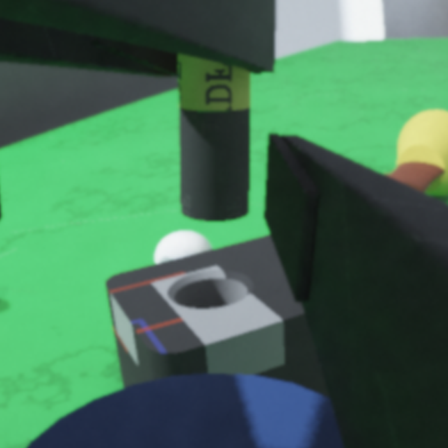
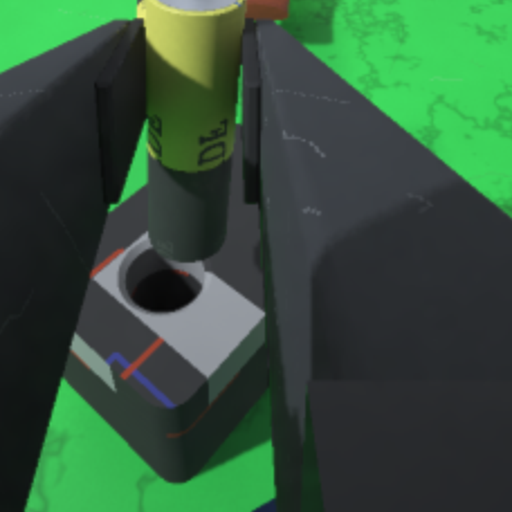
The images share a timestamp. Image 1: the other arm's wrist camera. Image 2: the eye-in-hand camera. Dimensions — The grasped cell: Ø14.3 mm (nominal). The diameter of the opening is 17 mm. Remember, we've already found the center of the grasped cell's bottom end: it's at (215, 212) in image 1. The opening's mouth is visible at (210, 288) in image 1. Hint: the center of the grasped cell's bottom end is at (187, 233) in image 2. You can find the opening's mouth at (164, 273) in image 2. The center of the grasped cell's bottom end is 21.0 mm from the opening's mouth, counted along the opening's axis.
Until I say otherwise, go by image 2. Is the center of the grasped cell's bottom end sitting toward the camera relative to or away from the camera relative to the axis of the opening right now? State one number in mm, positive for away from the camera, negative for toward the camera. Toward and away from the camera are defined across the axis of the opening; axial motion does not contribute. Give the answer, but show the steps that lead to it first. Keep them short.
Image 2: tip at (187, 233), opening at (164, 273)
Image 1: tip at (215, 212), opening at (210, 288)
Let g be the gap along the axis, d the offset away from image 2's camera, and s the offset to the right in image 2
s ≈ 5.1 mm
In image 2 it looks 6.4 mm out along the axis: 0.57 g + 0.82 d - 0.03 s = 6.4
In image 1 it looks 15.3 mm out along the axis: 0.9 g + 0.42 d - 0.15 s = 15.3
Solving: g = 20.9 mm, d = -6.5 mm
Answer: -6.5
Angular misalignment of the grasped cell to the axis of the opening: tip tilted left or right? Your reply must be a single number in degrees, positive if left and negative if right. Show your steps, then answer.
Tip at (187, 233)
30 mm back along its center line: (192, 102)
If it were straight, that would be at (178, 111)
The difference has a component of 14.6 px right
At about 6.4 px/mm, that's 14.6 / 6.4 = 2.3 mm
Its top leans asin(2.3 / 30) = 4° that way, so its tip points left
Answer: 4
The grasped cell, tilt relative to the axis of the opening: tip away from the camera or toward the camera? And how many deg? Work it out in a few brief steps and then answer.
If it were straight, the grasped cell would be seen about 38° from end-on
It's seen about 42° from end-on
Its top leans 42 - 38 = 4° away from the camera, so its tip points toward the camera
Answer: toward, 4°
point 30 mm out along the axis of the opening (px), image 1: (197, 161)
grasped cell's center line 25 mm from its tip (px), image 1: (214, 90)
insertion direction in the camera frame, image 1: [0.12, 0.95, 0.29]
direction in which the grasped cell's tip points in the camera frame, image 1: [0.02, 0.97, 0.25]
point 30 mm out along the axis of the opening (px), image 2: (153, 176)
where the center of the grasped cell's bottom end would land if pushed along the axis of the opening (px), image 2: (191, 297)
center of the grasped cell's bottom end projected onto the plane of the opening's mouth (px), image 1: (223, 303)
